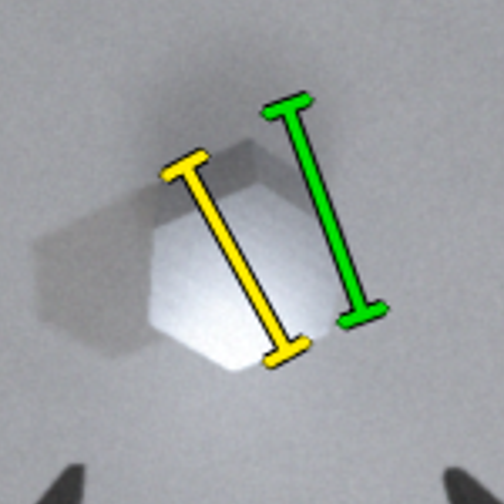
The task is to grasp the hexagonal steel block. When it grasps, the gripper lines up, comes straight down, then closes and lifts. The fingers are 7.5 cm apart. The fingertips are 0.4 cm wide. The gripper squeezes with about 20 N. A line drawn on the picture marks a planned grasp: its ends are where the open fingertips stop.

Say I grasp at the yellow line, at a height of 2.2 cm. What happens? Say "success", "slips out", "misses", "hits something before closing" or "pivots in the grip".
success
